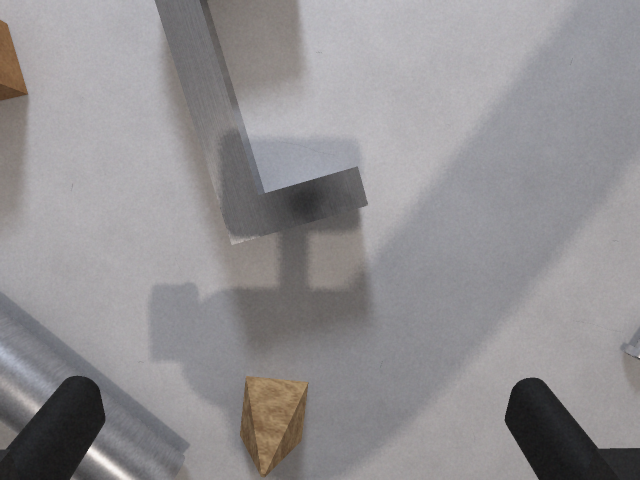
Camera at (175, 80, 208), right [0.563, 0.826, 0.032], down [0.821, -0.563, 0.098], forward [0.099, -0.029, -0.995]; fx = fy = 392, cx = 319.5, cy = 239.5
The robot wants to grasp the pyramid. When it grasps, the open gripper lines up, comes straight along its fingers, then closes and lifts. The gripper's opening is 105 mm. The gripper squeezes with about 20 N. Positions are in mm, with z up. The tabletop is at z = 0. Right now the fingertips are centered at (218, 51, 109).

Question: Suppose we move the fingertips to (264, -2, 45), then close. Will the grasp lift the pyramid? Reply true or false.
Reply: true
